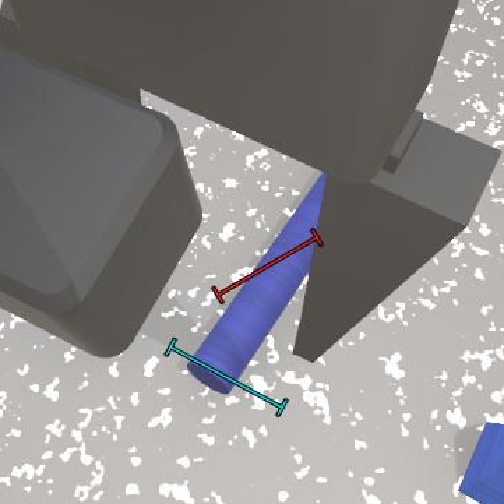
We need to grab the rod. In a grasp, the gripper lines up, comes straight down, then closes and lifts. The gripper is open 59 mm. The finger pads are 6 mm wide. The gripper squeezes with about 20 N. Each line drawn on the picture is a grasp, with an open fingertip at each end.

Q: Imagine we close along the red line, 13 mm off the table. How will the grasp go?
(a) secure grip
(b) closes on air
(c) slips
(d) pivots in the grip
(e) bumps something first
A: e
